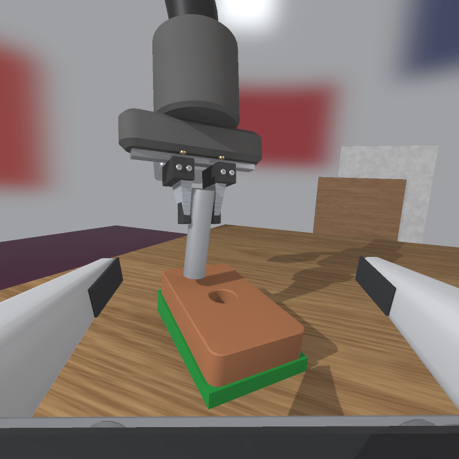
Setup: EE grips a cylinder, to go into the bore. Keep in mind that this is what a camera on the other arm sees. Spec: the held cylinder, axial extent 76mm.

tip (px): (194, 274)
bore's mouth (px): (223, 295)
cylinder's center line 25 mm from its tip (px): (197, 248)
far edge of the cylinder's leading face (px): (195, 271)
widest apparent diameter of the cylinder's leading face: 21 px
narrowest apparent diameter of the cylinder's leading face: 8 px
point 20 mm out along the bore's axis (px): (225, 273)
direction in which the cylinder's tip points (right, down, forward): [-0.13, 0.97, 0.20]
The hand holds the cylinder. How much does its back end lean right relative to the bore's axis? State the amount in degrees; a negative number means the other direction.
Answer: 2
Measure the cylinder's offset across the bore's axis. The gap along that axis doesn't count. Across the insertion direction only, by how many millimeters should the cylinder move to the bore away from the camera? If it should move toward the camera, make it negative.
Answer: -17 mm
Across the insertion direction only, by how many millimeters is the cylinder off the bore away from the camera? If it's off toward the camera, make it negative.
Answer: +17 mm
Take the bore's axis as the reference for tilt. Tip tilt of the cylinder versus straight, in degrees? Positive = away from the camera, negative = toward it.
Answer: -2°
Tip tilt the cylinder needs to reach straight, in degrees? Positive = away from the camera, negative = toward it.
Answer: +2°
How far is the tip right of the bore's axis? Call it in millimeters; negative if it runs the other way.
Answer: -26
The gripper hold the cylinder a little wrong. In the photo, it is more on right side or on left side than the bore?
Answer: Left side
